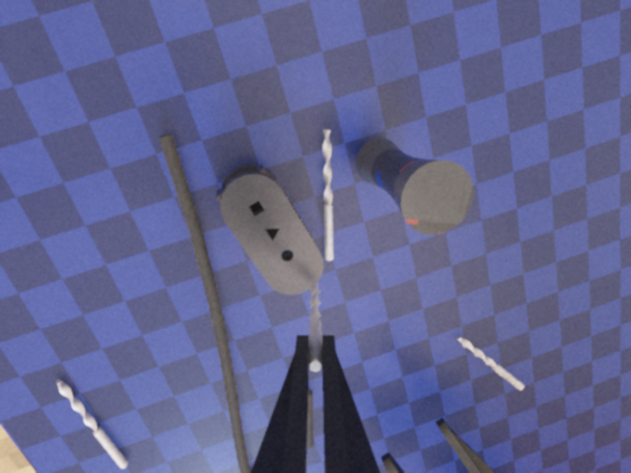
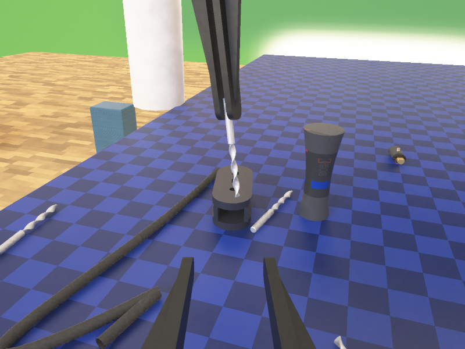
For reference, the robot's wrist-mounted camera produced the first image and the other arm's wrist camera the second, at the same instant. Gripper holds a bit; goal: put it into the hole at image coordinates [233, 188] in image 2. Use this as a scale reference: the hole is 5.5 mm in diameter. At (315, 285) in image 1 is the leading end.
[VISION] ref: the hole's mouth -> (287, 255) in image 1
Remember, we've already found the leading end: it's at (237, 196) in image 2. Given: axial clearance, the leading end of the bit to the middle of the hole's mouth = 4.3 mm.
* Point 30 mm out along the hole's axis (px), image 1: (297, 285)
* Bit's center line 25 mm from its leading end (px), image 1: (315, 310)
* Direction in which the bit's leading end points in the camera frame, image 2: [0.11, 0.95, 0.28]
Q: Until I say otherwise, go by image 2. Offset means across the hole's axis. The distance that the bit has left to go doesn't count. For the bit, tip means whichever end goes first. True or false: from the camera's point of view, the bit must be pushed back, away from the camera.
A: True
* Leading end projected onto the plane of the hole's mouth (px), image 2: (237, 201)
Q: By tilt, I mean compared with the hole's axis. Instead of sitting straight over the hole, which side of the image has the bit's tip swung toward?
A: Right
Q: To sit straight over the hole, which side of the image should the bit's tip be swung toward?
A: Left
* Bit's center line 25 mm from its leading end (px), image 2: (233, 160)
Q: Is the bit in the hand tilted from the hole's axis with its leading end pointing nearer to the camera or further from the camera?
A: Nearer
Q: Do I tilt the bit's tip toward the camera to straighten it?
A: No.
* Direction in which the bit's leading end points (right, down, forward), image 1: [0.00, -0.29, 0.96]
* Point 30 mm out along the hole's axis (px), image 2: (234, 150)
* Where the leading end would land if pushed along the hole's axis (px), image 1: (313, 281)
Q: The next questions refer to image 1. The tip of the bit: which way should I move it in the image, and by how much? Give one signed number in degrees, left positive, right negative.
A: 9°
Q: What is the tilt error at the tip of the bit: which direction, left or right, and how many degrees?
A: Right, 9°
